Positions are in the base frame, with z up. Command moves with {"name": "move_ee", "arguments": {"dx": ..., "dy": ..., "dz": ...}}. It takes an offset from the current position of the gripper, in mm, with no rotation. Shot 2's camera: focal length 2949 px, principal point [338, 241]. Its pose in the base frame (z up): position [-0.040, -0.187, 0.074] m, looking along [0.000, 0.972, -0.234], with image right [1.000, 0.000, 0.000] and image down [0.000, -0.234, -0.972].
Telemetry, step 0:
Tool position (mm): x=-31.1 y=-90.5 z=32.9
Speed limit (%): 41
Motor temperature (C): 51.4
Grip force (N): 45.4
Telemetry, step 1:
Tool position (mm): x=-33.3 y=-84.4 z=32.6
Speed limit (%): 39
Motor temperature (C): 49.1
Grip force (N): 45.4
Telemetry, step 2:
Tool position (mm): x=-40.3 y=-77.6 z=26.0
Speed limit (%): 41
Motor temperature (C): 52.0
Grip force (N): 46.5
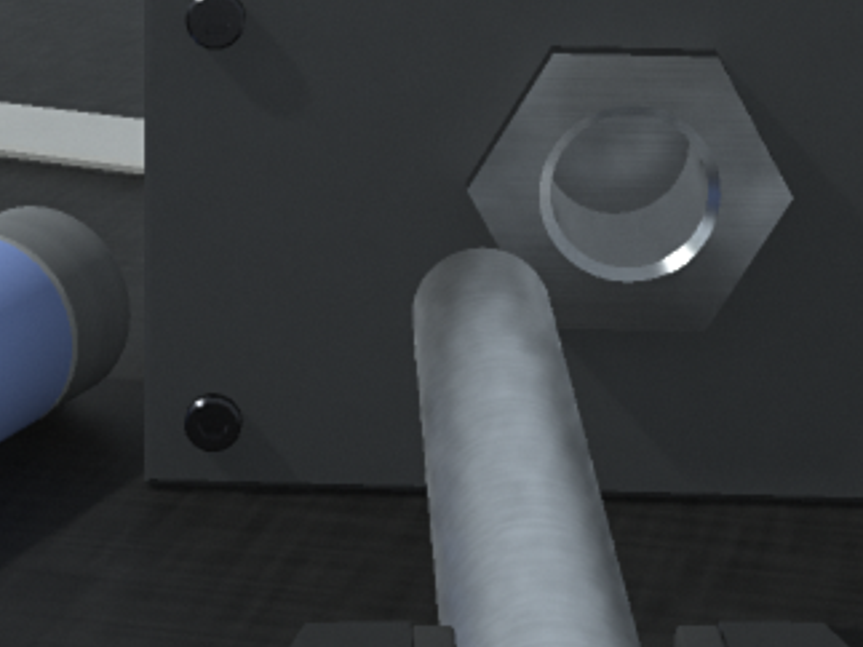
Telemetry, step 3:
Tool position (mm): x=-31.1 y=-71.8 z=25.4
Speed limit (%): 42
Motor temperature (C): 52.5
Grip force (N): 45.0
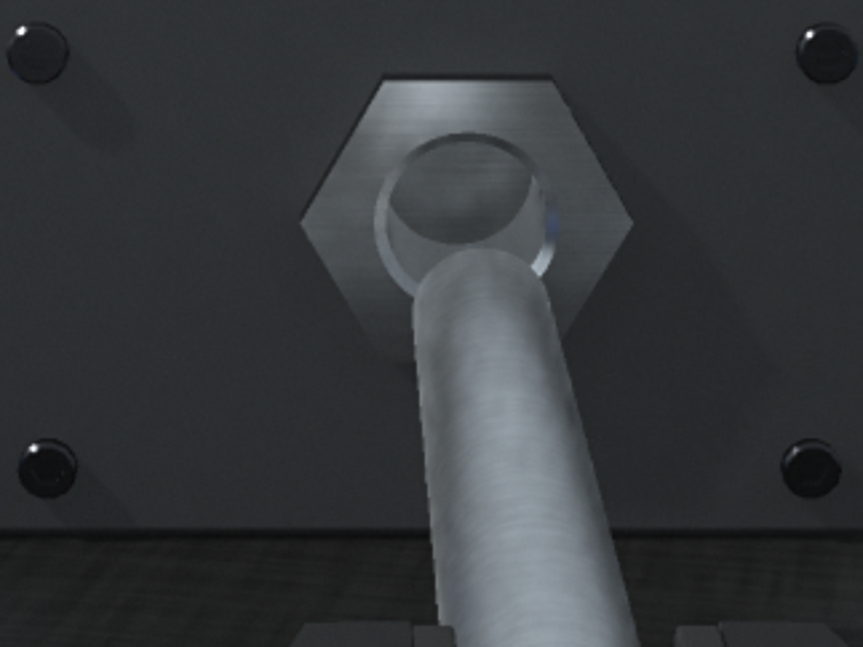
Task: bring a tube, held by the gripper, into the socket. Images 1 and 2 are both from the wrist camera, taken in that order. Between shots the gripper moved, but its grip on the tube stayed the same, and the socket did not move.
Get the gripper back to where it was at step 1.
{"name": "move_ee", "arguments": {"dx": -2.2, "dy": -12.6, "dz": 7.2}}
